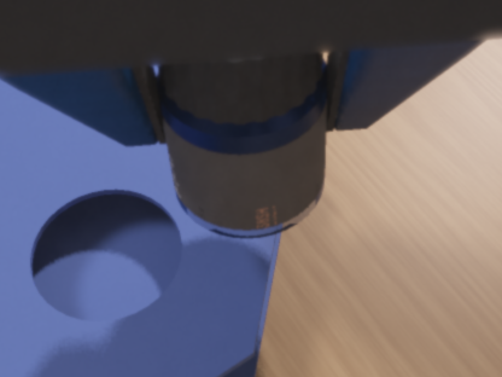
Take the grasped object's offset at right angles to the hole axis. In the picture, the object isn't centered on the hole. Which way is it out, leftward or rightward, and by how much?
Rightward, 27.4 mm
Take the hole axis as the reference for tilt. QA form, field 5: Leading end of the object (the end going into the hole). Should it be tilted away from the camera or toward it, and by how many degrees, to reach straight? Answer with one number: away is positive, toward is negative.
3.9°
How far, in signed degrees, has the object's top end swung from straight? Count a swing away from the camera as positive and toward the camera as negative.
+3.9°
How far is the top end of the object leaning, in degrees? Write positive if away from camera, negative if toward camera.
+3.9°
